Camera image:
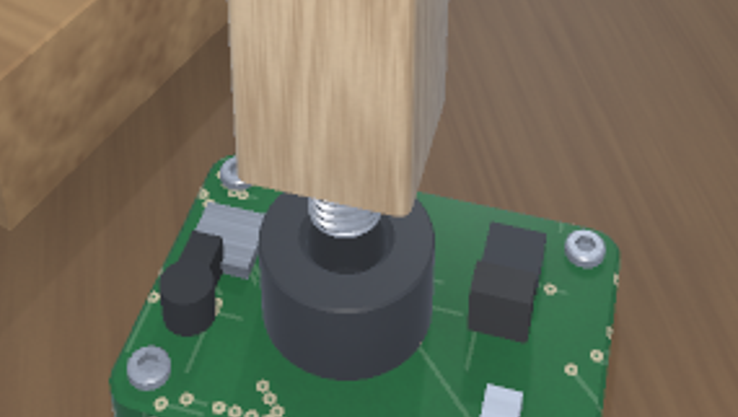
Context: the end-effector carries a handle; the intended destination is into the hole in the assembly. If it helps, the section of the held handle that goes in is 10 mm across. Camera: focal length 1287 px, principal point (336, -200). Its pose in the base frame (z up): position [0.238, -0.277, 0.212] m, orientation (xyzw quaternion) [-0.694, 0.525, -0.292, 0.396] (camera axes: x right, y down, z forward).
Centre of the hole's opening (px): (346, 235)
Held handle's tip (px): (345, 209)
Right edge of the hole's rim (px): (387, 235)
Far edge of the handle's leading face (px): (344, 181)
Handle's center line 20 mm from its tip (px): (344, 98)
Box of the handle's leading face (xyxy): [309, 181, 381, 238]
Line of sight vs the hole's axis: 40 deg
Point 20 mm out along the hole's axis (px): (345, 133)
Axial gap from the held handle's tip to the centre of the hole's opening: 12.6 mm
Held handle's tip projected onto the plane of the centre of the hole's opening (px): (345, 273)
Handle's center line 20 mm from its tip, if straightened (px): (344, 98)
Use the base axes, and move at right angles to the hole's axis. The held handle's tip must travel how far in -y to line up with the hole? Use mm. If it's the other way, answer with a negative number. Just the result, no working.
-1.6
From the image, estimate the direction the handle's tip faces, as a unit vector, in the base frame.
[0.00, 0.00, -1.00]
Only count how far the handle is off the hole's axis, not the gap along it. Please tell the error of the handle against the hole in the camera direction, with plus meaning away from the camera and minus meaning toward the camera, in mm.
-6.4 mm
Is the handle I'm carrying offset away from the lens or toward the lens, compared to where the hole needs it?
It's offset toward the lens.
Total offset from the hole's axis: 6.4 mm
